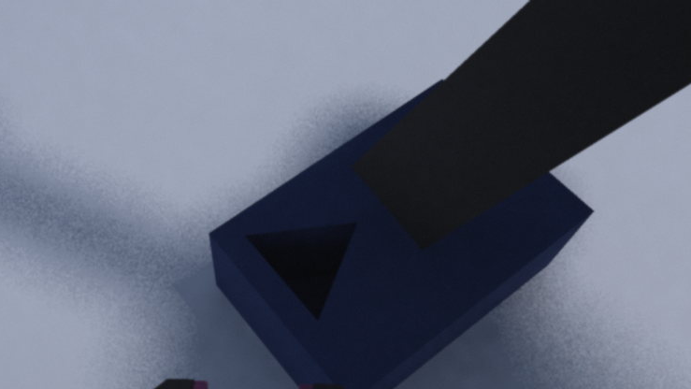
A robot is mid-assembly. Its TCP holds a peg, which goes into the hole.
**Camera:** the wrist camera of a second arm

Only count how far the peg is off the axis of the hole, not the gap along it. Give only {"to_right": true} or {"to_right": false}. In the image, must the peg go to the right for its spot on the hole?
{"to_right": false}
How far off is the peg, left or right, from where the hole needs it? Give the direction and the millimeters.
16 mm right
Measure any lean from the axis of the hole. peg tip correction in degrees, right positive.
23
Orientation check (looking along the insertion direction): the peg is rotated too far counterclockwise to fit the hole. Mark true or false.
True
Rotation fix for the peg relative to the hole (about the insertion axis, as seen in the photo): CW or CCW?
CW
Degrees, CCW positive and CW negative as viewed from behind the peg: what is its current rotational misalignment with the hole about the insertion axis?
7°
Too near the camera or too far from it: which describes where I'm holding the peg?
Too far from it.
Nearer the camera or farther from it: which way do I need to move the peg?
Nearer the camera.
